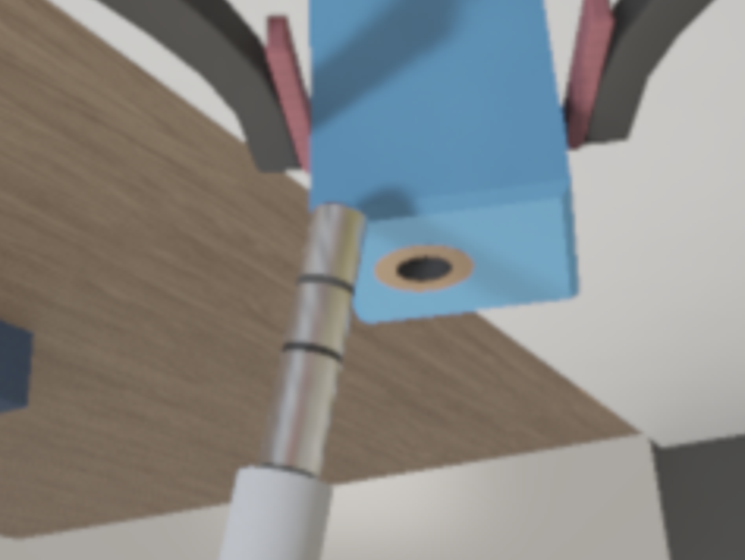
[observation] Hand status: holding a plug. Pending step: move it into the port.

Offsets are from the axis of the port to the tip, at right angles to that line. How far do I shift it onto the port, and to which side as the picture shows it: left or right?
9.2 mm to the right
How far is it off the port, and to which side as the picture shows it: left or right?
9.2 mm to the left
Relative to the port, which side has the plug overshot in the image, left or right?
Left
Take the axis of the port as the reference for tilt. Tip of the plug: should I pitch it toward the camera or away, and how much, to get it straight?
Away, 7°
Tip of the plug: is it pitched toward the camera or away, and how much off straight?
Toward, 7°
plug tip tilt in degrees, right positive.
12
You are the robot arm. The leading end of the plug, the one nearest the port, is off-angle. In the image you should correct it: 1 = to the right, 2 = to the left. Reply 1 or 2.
2
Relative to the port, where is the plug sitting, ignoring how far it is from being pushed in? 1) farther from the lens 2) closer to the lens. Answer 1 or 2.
2
